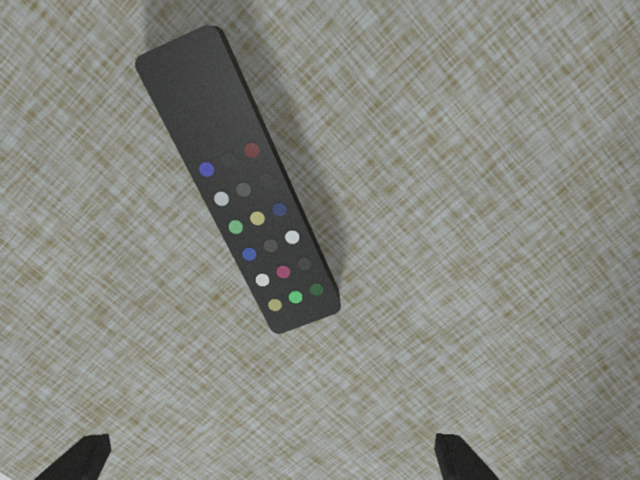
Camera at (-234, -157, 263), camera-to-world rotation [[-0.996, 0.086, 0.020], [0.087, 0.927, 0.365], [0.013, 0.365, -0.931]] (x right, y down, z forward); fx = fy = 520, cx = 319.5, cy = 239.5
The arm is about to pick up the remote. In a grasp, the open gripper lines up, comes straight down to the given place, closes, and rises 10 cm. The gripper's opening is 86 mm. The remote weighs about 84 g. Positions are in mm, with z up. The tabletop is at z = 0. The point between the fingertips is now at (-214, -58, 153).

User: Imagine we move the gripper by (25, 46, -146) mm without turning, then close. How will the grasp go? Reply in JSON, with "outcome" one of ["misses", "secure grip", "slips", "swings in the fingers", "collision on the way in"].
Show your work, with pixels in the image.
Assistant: Open fingertips: (181, 320) and (334, 320)
Their height above the table: 7 mm
Way in: clear.
The fingers overlap it by 9 mm from their tips.
They meet a corner or a slope.
That's too steep for friction to hold.
Answer: {"outcome": "slips"}

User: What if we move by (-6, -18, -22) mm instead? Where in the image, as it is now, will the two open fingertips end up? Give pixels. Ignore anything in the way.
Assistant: (145, 337) and (439, 337)

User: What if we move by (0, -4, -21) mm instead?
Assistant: (133, 379) and (419, 379)

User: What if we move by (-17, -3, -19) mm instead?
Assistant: (188, 382) and (476, 382)

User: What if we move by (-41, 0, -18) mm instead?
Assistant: (271, 384) and (559, 384)
